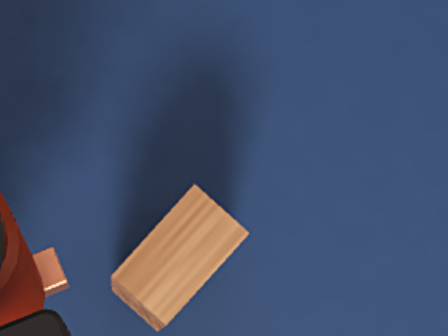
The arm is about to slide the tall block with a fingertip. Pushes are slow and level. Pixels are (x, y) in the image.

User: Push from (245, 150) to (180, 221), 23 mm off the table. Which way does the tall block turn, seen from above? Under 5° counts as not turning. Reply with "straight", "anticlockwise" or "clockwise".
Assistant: anticlockwise
